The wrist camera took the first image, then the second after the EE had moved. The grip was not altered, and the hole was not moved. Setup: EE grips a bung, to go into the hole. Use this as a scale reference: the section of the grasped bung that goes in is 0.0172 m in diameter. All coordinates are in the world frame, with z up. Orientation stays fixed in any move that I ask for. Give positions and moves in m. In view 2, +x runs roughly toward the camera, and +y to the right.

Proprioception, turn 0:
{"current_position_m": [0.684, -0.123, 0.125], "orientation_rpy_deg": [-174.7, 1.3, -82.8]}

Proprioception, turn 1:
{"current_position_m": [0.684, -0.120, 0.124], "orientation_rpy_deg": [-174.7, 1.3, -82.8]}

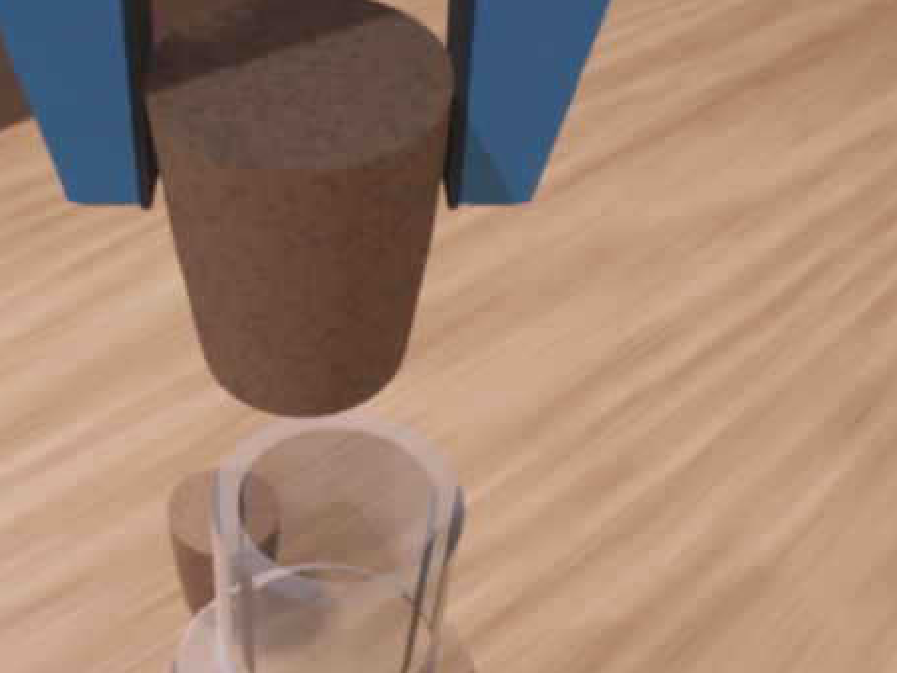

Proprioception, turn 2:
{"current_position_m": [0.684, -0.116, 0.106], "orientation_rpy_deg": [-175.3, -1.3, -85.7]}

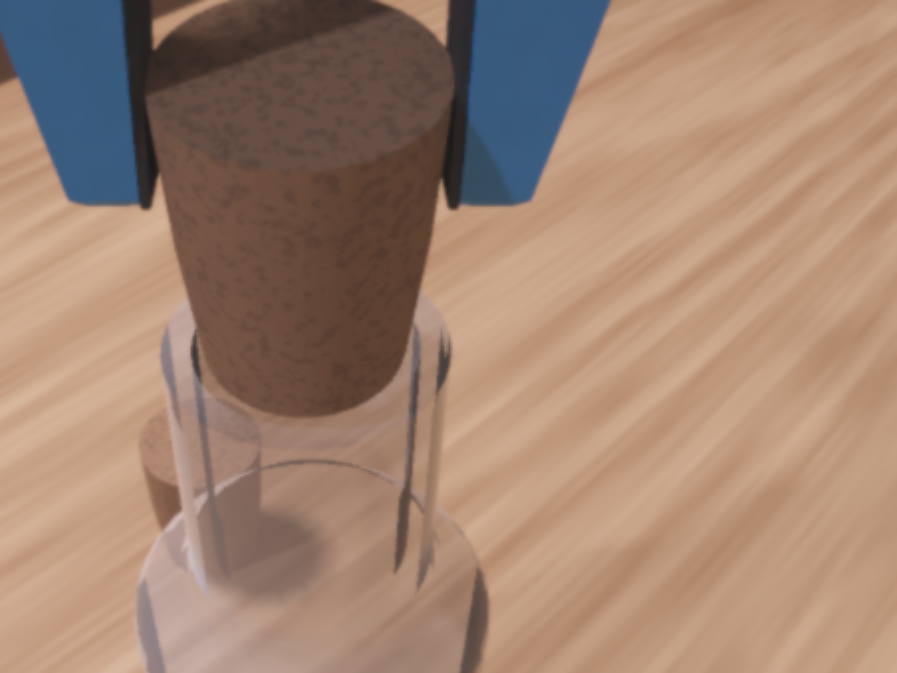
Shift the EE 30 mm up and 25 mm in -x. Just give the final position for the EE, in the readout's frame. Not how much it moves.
[0.659, -0.116, 0.136]
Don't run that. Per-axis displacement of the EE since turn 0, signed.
[0.000, 0.007, -0.019]
